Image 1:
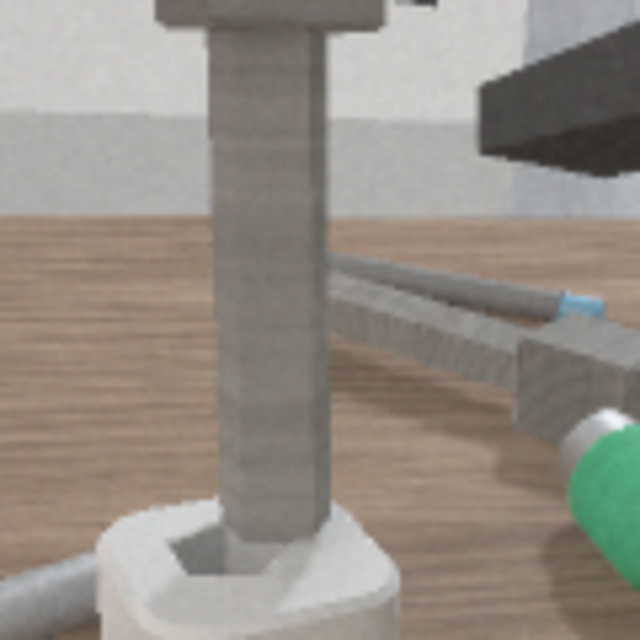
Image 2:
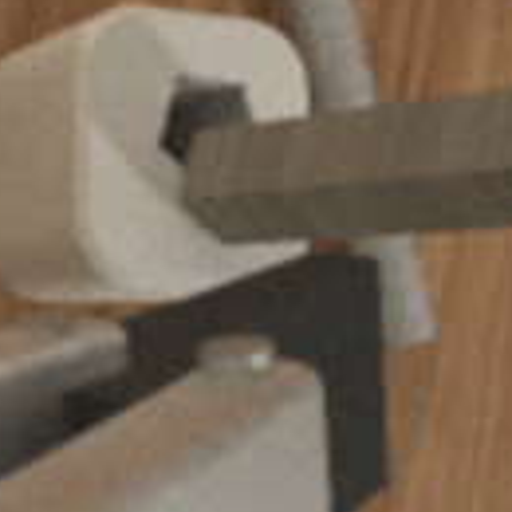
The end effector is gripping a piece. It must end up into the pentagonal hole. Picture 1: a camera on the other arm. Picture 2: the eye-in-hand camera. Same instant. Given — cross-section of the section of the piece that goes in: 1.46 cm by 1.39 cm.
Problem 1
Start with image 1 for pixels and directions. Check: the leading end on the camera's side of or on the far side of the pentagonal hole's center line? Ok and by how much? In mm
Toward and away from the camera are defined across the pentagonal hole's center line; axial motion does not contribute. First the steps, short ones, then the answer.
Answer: Image 1: leading end at (276, 527), pentagonal hole at (227, 548)
Image 2: leading end at (220, 184), pentagonal hole at (212, 131)
Let g be the gap along the axis, d the offset away from image 1's camera, and s the offset to the right in image 1
s ≈ 6.4 mm
In image 1 it looks 2.5 mm out along the axis: 0.87 g + 0.49 d - 0.01 s = 2.5
In image 2 it looks 6.6 mm across the axis (down is positive): 0.59 d + 0.81 s = 6.6
Solving: g = 1.6 mm, d = 2.4 mm
Answer: far side, 2.4 mm

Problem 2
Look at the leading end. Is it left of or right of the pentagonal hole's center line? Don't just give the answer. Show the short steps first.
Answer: Leading end at (276, 527), pentagonal hole at (227, 548)
Gap along the axis ≈ 1.7 mm
Pushed straight in, it lands at (276, 539)
Its miss has a component of 49.5 px right
Scale that way ≈ 7.68 px/mm
Offset = 49.5 / 7.68 = 6.4 mm
Answer: right

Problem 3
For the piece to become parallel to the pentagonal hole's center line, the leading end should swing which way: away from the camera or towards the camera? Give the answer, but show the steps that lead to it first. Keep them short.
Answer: If it were straight, the piece would be seen about 62° from end-on
It's seen about 71° from end-on
Its rear end leans 71 - 62 = 9° away from the camera, so its leading end points towards the camera
Answer: away

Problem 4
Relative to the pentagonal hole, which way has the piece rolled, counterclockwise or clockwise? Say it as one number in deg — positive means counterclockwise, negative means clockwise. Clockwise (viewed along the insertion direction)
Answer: 0

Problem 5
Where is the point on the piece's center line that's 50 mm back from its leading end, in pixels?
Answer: (269, 139)

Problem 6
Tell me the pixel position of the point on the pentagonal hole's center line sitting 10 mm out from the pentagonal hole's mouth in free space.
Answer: (226, 479)

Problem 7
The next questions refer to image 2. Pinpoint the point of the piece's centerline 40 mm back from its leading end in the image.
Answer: (463, 159)

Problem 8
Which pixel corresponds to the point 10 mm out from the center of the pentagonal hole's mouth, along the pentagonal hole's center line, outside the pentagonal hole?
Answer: (255, 119)

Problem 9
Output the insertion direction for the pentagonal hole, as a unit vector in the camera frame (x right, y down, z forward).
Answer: [-0.72, 0.12, 0.68]

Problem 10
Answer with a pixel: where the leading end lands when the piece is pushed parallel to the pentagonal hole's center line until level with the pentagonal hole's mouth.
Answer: (213, 185)

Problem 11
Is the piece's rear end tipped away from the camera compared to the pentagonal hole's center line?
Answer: yes

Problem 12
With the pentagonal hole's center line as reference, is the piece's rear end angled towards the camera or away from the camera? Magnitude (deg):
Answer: away, 8 degrees
